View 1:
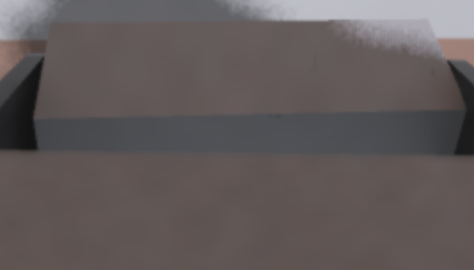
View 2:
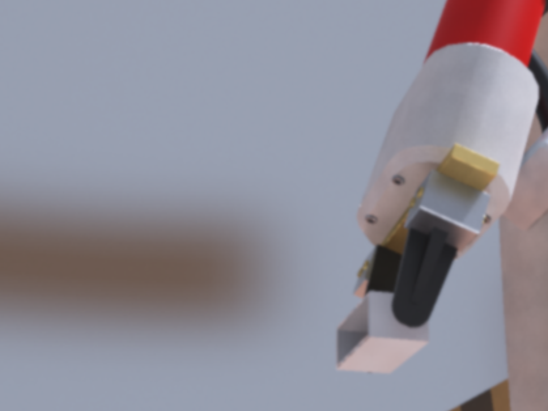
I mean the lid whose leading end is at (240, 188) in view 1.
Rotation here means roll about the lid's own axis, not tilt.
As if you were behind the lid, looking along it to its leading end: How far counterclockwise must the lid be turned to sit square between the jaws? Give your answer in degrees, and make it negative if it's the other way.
-4
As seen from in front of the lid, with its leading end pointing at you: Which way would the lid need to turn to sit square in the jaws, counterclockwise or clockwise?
counterclockwise
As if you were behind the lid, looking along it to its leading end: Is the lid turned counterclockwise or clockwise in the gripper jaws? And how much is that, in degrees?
counterclockwise, 4 degrees
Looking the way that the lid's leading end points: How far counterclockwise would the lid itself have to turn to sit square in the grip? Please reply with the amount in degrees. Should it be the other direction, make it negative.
-4
